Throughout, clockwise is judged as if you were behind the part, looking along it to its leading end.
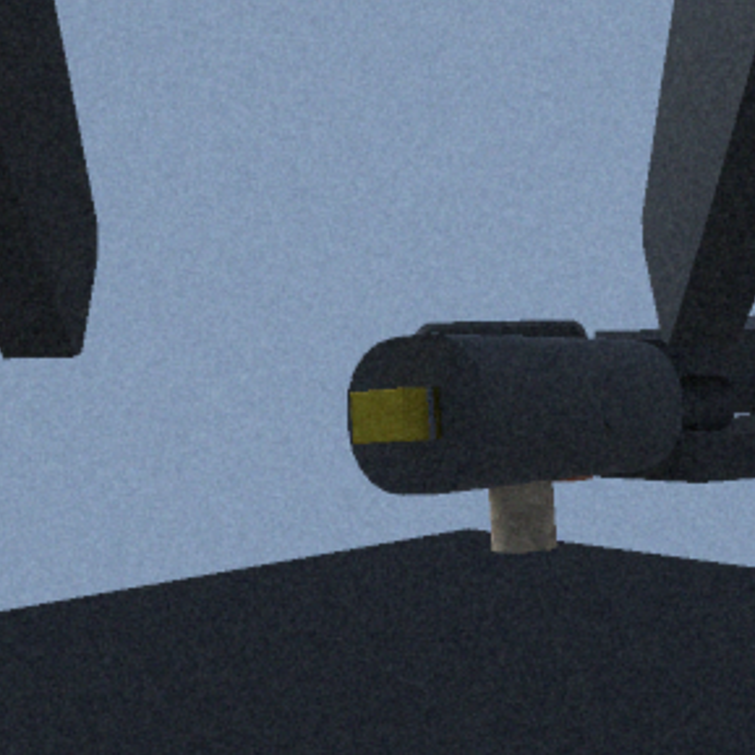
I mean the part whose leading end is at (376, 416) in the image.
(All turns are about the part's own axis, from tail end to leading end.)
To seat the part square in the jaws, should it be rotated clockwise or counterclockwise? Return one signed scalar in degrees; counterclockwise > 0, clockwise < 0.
5
